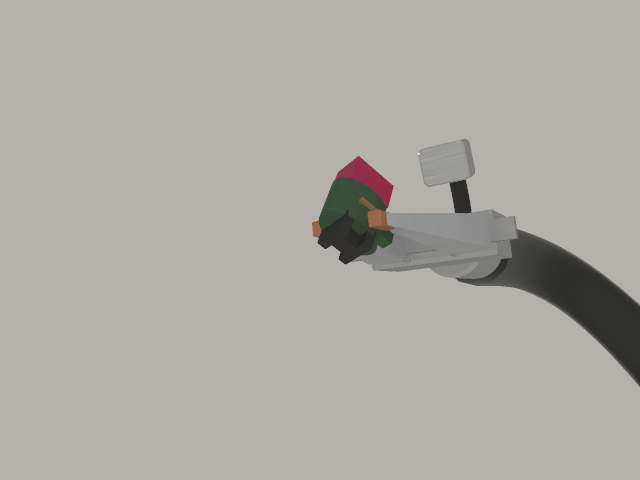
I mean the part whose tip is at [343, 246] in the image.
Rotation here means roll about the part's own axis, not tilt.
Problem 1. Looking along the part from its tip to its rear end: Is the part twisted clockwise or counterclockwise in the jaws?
counterclockwise
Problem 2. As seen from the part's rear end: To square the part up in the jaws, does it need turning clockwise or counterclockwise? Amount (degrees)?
counterclockwise, 24°
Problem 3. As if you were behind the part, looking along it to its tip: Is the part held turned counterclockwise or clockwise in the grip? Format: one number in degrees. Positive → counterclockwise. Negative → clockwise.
-24
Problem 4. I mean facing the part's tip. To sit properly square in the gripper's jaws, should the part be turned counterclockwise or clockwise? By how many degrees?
clockwise, 24°
